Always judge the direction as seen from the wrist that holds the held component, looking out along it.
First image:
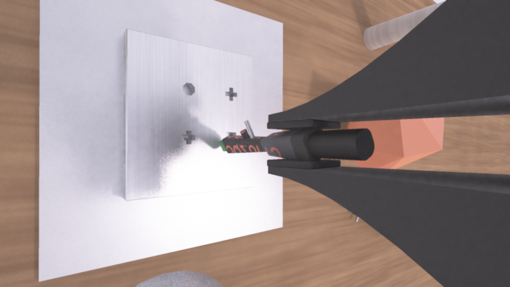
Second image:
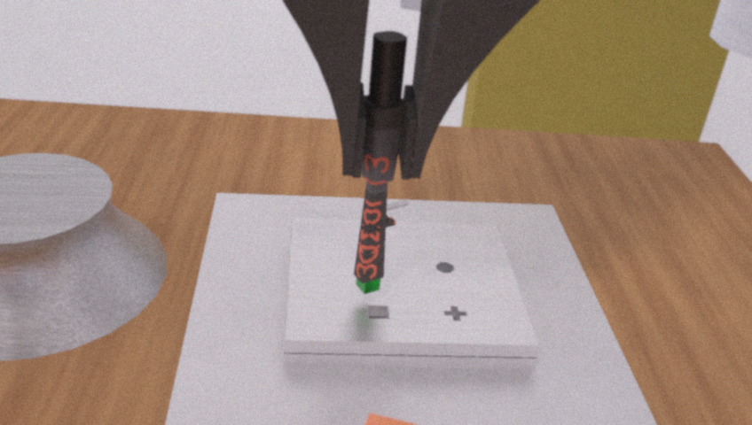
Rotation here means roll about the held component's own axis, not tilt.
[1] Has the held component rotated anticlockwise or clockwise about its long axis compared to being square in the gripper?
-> anticlockwise
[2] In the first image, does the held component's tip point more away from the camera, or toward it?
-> away
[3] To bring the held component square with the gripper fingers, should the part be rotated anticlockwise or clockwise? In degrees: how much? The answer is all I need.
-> clockwise, 27°
